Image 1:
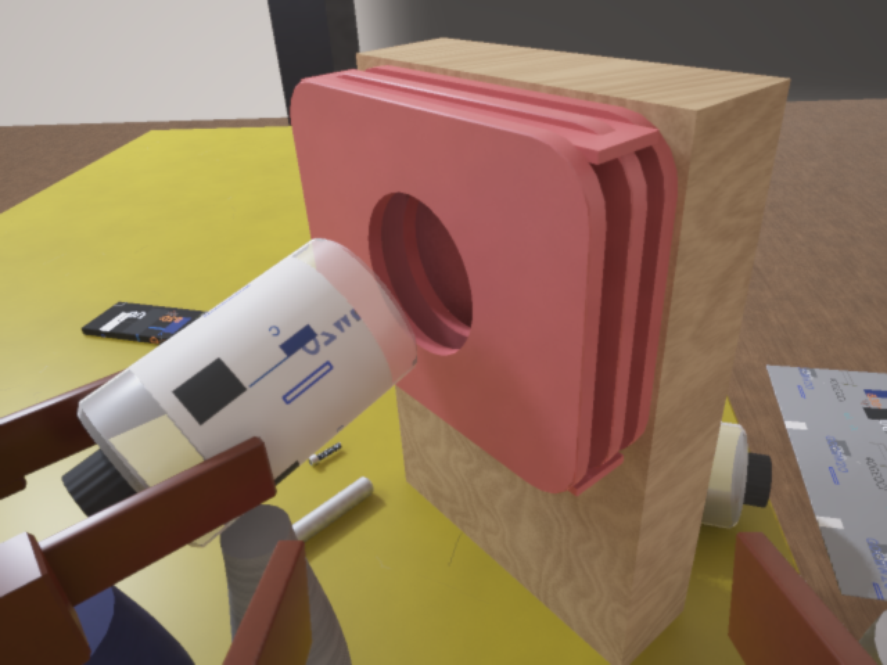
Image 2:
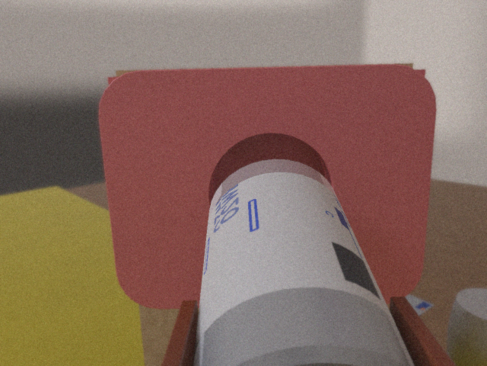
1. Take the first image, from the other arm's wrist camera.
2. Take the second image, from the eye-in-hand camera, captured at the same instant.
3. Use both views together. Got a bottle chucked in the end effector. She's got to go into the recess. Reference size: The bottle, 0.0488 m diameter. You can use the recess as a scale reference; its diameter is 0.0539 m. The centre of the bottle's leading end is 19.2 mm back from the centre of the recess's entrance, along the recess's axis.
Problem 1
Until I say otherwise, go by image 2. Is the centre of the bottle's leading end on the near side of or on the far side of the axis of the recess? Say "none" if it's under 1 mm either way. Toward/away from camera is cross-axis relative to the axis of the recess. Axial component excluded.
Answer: Far side
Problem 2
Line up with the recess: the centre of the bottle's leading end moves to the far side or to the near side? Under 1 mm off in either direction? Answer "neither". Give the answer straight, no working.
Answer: Near side
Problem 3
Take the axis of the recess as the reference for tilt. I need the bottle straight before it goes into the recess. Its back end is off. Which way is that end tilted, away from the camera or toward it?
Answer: Away from the camera.
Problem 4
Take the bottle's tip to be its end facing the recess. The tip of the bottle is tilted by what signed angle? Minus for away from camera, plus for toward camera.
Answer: +16°
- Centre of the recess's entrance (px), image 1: (416,276)
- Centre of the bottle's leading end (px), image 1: (366,303)
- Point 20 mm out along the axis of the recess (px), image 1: (363,298)
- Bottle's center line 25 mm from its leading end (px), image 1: (300,353)
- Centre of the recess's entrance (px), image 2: (271,195)
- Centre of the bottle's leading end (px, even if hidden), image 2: (273,214)
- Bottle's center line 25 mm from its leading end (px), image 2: (280,258)
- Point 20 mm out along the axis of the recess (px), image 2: (273,210)
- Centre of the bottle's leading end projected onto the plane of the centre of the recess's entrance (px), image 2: (271,200)
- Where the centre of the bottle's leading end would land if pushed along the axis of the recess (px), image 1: (416,282)
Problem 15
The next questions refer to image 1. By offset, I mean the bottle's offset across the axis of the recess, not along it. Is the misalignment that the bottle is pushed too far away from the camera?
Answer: Yes
